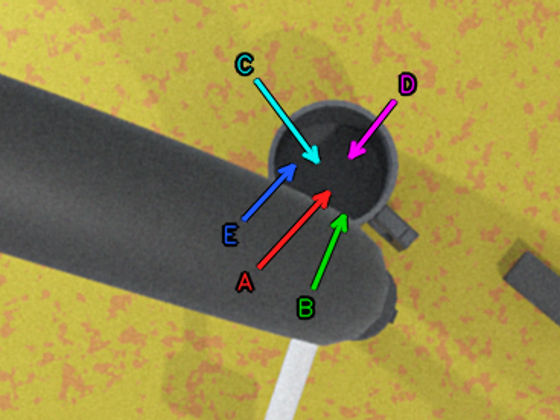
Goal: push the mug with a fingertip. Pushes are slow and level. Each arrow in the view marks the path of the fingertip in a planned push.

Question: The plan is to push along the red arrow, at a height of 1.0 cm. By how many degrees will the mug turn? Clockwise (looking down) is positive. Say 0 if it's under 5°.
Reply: 0
